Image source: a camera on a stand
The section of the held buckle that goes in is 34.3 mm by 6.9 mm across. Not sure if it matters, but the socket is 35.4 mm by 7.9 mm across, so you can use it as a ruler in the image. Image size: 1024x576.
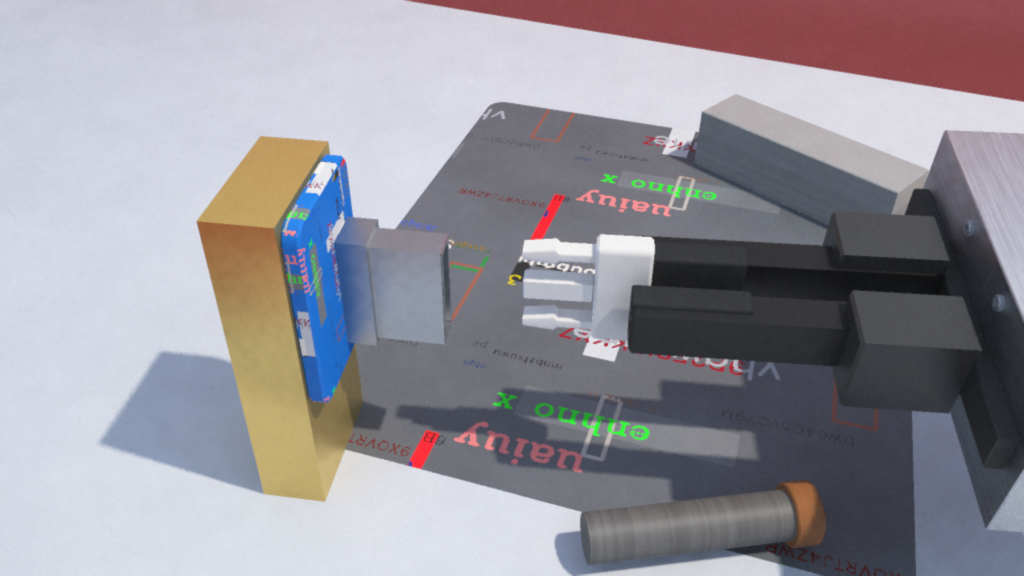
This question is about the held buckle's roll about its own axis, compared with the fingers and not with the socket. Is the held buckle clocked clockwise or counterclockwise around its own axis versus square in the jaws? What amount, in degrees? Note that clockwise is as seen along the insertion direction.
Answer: clockwise, 7°

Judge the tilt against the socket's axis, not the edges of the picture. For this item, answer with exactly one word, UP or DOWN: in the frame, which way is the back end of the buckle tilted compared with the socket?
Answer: UP

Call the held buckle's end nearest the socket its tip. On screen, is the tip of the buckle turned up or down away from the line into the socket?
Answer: down

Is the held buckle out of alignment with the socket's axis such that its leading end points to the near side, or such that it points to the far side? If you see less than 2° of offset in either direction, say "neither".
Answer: neither

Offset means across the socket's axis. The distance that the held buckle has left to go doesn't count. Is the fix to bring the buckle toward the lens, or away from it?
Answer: Away from the lens, 4 mm.

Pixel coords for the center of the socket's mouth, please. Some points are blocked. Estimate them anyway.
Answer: (447, 290)

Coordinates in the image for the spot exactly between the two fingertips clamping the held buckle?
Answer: (630, 292)

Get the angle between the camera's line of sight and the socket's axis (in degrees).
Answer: 80°

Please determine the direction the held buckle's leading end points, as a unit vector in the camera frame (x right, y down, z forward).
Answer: [-0.99, -0.06, 0.09]

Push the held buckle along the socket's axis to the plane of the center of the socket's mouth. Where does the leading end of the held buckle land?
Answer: (446, 276)

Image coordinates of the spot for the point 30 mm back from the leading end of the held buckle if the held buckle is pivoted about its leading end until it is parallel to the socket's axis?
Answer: (613, 292)
